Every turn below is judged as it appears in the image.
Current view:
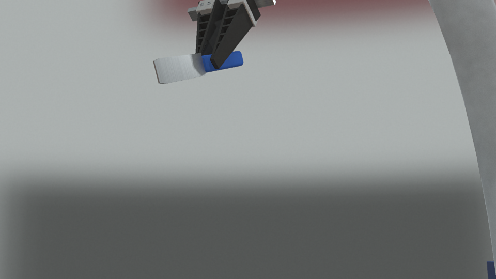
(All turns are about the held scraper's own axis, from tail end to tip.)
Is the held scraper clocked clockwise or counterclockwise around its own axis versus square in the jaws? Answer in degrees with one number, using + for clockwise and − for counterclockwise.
-4

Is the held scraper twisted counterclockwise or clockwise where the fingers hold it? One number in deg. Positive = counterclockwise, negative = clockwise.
4
